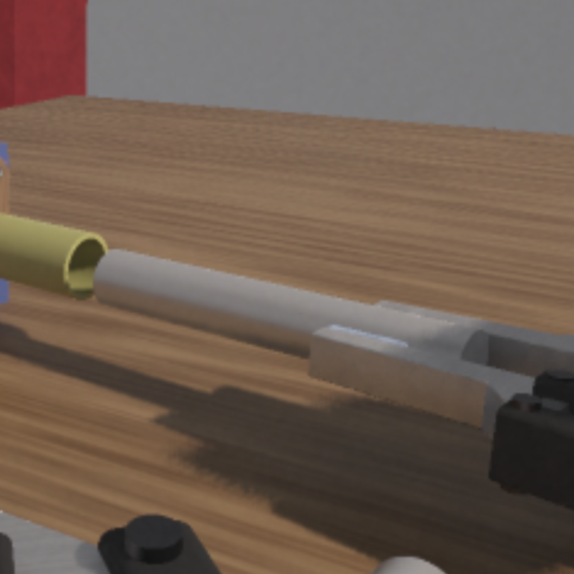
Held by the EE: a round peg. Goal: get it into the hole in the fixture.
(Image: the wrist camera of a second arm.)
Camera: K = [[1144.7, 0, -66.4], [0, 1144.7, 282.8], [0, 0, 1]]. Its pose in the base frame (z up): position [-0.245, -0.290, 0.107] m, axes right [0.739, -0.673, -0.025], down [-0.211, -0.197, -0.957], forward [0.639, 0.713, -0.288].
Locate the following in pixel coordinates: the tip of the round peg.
[111, 277]
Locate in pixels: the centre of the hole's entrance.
[87, 266]
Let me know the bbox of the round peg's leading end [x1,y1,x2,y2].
[93, 248, 130, 305]
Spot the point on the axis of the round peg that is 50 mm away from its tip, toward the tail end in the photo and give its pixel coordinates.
[290, 321]
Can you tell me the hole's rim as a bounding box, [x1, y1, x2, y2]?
[67, 238, 105, 295]
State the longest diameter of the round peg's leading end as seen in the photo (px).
58 px
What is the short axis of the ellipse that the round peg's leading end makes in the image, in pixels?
35 px
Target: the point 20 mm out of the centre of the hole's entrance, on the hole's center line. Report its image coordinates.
[149, 282]
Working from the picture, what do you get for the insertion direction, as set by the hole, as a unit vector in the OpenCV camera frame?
[-0.67, -0.20, 0.71]
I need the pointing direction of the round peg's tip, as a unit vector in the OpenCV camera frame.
[-0.68, -0.20, 0.71]
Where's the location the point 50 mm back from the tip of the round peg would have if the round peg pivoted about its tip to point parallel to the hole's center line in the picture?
[290, 321]
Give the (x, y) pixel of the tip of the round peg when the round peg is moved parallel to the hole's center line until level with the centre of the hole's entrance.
[79, 269]
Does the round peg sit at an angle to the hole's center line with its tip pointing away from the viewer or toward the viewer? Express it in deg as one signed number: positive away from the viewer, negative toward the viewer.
0
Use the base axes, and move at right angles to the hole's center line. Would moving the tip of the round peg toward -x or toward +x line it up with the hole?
+x
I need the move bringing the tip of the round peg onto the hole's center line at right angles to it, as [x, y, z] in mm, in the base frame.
[2.8, 0.0, 0.2]
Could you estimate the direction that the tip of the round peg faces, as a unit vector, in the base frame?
[-0.01, 1.00, 0.00]
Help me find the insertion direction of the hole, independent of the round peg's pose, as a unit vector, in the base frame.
[0.00, 1.00, 0.00]
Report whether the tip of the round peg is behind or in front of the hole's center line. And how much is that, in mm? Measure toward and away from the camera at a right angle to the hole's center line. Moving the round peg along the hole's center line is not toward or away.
in front, 3 mm
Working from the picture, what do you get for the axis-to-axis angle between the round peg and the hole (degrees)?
0°
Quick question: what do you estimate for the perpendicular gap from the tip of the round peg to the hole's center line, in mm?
3 mm
